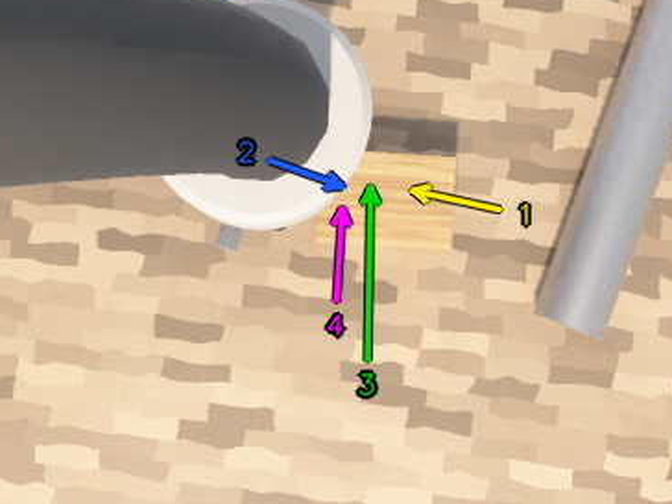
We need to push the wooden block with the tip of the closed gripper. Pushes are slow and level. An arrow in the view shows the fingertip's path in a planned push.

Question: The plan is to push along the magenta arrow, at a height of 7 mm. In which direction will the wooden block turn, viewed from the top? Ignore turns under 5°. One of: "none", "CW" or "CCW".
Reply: CW
